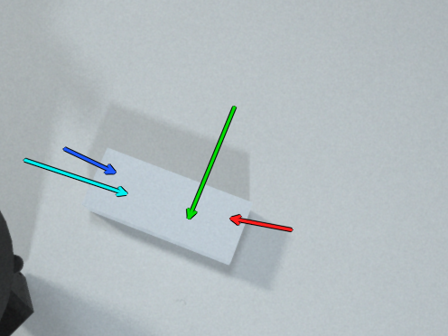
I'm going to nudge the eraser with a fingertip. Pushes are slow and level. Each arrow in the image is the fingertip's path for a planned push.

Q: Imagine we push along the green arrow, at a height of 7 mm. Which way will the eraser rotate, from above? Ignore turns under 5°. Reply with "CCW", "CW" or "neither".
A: CW

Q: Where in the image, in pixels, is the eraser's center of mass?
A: (168, 207)

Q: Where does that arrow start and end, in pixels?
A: From (234, 107) to (189, 217)
